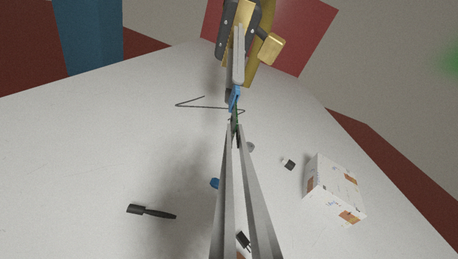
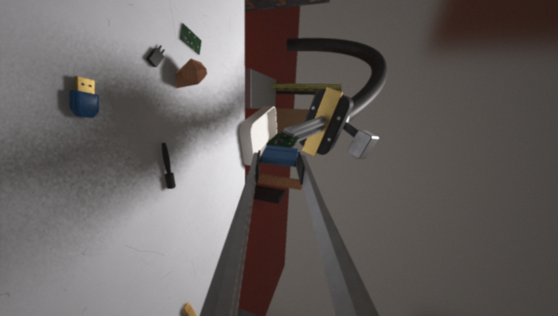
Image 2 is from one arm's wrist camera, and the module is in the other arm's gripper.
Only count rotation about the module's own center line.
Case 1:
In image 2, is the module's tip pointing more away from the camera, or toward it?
Toward

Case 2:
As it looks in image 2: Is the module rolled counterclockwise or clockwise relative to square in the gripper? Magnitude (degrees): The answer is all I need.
Counterclockwise, 11°

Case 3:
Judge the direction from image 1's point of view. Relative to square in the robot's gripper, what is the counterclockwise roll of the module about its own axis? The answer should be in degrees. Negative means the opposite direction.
-11

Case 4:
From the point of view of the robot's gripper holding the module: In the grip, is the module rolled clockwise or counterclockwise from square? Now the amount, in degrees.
Clockwise, 11°
